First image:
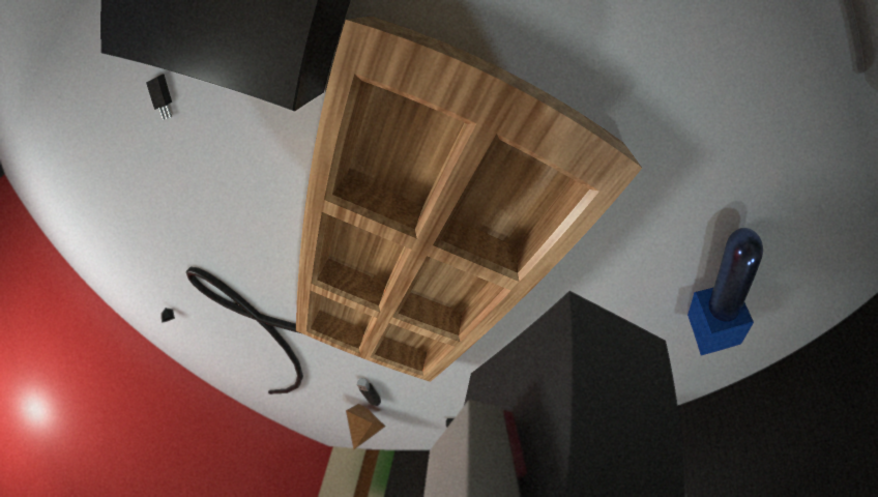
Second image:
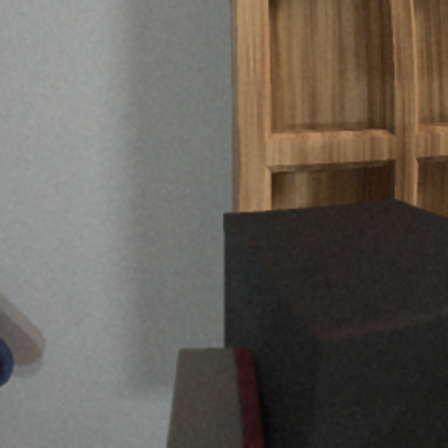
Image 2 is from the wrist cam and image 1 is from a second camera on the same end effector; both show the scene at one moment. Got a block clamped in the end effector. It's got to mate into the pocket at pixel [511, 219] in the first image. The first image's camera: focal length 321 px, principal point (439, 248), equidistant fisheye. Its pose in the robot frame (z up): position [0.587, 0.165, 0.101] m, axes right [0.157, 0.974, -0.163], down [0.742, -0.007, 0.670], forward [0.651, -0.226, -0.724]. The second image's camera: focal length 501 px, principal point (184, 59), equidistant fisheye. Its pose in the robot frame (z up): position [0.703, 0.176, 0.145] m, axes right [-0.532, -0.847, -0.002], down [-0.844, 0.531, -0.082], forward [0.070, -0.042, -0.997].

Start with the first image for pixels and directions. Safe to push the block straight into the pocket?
No. Swing the block's rear end 4 degrees right and 3 degrees farther from the camera, pivoting on its leading end. Shift the block 12 mm left and 11 mm closer to the camera. Then slide it straight in.
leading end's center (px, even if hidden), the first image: (562, 360)
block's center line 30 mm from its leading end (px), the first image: (555, 480)
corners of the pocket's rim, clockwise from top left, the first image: (499, 142), (591, 192), (517, 276), (439, 243)
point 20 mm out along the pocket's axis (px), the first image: (511, 263)
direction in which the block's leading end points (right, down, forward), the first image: [0.24, -0.64, 0.73]
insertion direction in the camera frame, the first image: [0.16, -0.67, 0.72]
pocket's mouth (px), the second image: (330, 249)
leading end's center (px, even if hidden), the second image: (309, 318)
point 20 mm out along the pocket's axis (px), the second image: (354, 273)
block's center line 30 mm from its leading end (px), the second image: (380, 406)
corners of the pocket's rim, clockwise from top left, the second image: (272, 173), (388, 166), (380, 315), (269, 326)
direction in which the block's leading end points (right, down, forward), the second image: [-0.08, 0.08, 0.99]
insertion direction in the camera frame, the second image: [0.00, 0.08, 1.00]
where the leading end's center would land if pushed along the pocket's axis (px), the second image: (269, 249)
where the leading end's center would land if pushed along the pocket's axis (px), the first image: (550, 242)
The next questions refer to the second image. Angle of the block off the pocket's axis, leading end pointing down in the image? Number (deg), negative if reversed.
0
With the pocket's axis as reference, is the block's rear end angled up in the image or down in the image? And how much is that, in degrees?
0 degrees
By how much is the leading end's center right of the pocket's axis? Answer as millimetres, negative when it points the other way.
-17
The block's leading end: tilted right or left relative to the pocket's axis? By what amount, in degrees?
left, 5 degrees
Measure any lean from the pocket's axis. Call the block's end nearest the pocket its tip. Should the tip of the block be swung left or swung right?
It should be swung right.
